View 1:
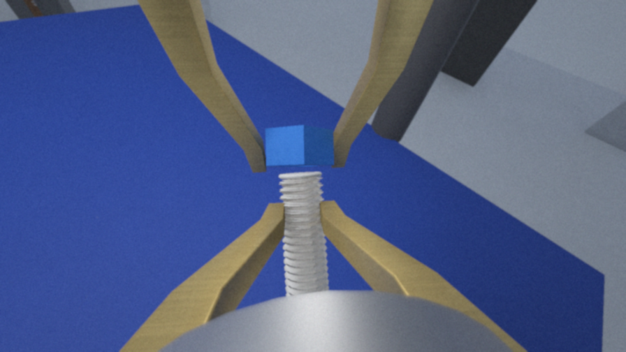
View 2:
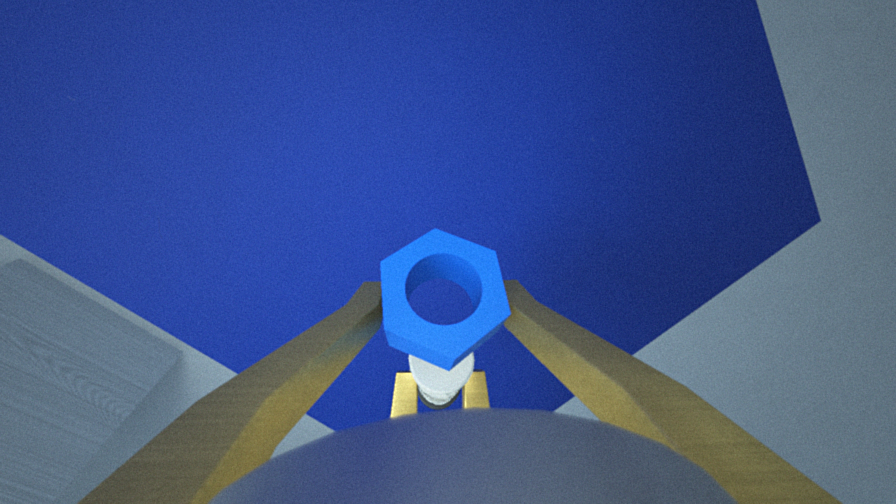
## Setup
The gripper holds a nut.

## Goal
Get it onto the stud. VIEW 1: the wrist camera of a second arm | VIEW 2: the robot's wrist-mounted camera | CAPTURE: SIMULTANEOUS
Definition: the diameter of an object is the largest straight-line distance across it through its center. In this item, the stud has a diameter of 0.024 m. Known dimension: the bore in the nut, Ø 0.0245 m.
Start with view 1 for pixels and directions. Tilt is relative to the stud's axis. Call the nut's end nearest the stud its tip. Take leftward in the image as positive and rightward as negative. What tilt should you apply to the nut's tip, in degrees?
-2.4°
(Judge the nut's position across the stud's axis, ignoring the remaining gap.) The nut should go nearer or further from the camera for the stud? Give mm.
Nearer, 17 mm.
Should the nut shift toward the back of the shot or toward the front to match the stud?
Toward the front
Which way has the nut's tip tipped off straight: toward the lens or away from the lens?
Toward the lens, by 2.5°.
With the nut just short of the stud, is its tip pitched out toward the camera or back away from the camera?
Out toward the camera
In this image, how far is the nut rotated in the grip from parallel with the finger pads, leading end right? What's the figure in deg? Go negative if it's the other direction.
-2.4
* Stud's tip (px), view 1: (300, 173)
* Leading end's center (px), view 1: (298, 166)
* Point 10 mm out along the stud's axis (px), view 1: (299, 154)
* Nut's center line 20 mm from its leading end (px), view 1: (297, 133)
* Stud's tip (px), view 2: (441, 358)
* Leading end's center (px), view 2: (440, 308)
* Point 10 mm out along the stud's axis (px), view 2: (442, 353)
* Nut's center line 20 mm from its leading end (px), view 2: (443, 287)
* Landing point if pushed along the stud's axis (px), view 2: (440, 311)
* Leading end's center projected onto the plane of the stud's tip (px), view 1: (298, 172)
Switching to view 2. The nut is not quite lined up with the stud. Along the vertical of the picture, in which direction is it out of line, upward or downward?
Upward
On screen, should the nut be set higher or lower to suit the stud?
lower
